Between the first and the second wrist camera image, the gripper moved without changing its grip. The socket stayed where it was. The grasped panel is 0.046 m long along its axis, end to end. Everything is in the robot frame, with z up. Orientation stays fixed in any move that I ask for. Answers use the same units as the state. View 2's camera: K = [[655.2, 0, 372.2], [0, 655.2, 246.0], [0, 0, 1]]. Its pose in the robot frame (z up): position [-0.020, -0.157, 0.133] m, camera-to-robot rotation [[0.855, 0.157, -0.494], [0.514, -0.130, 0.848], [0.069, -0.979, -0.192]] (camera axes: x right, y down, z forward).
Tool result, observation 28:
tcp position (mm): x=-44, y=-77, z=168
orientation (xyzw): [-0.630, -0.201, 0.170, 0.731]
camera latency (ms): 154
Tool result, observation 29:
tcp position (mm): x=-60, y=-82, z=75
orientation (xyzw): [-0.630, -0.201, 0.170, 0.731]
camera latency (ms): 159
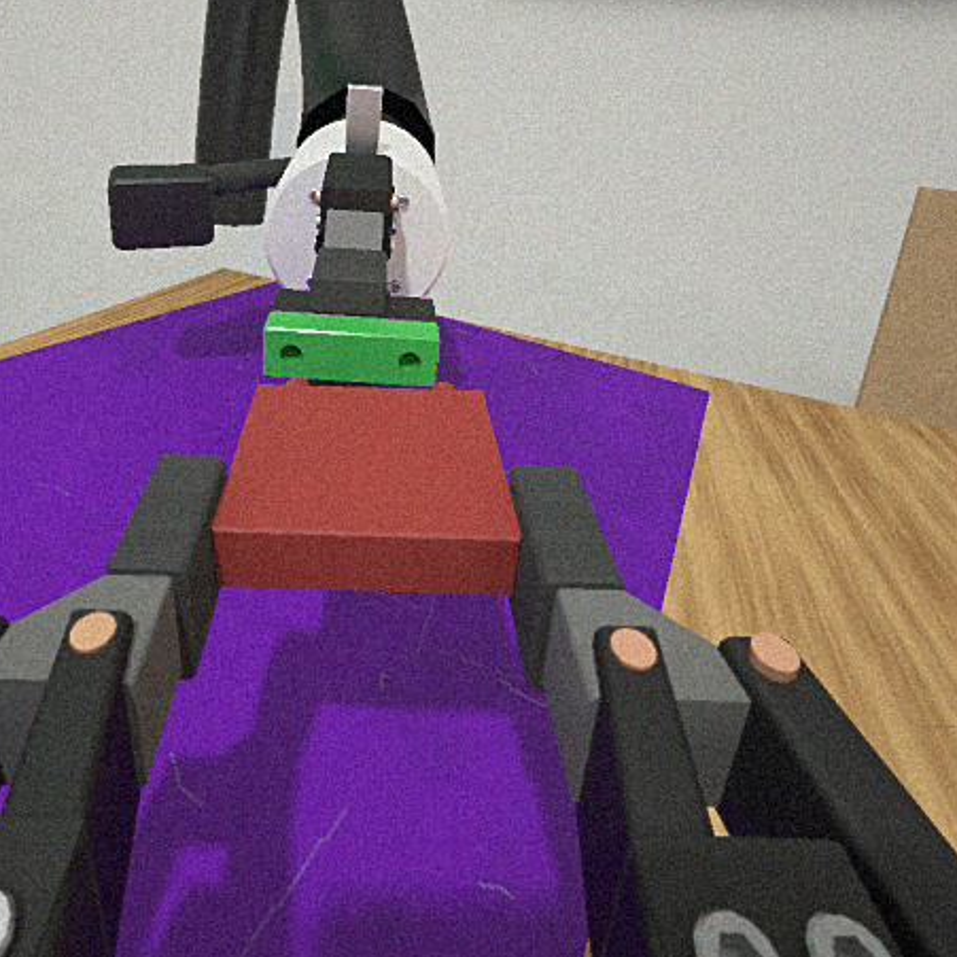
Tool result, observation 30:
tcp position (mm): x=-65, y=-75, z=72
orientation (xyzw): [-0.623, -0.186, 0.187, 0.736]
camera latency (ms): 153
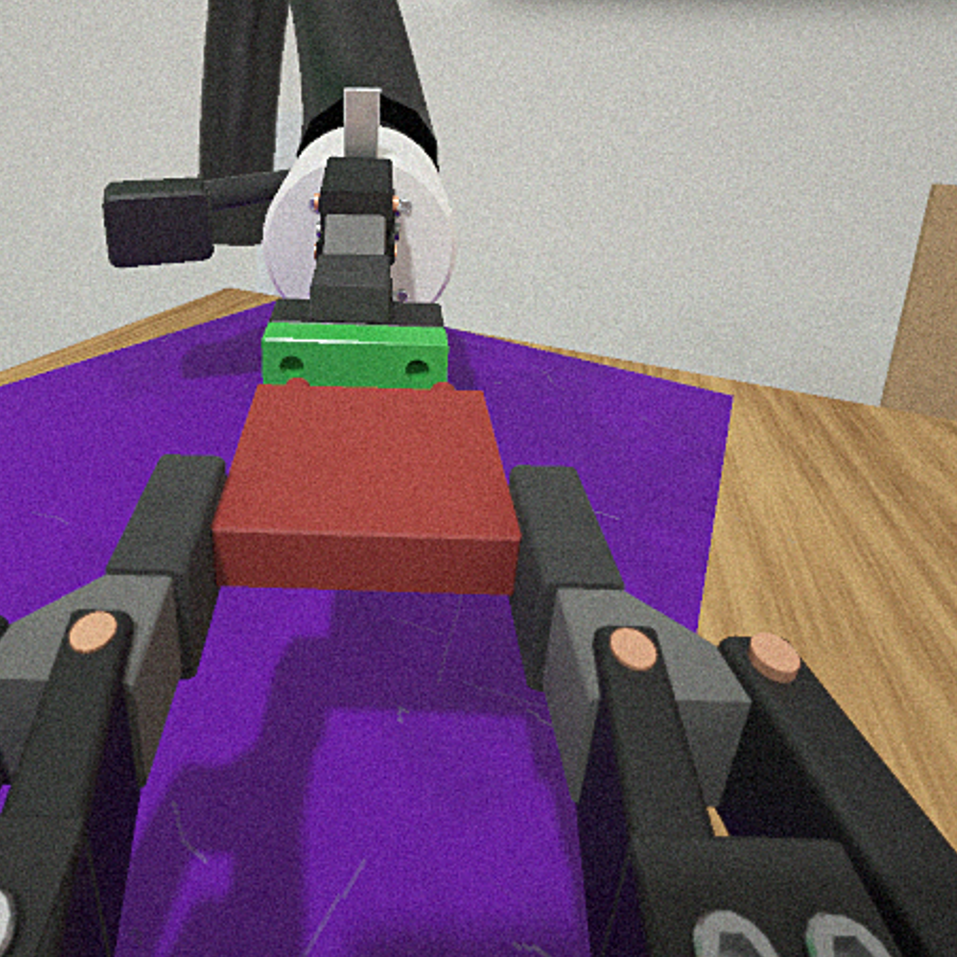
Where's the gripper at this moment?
x=-65, y=-75, z=72
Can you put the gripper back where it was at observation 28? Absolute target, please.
x=-44, y=-77, z=168
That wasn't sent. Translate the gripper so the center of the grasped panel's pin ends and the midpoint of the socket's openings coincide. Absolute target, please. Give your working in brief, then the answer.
Now at x=-65, y=-75, z=72
Move by x=-13, y=15, z=-4
x: -65 - 13 = -78
y: -75 + 15 = -60
z: 72 - 4 = 68
So: x=-78, y=-60, z=68
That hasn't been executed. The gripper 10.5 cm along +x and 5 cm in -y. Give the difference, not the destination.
x=105, y=-50, z=0
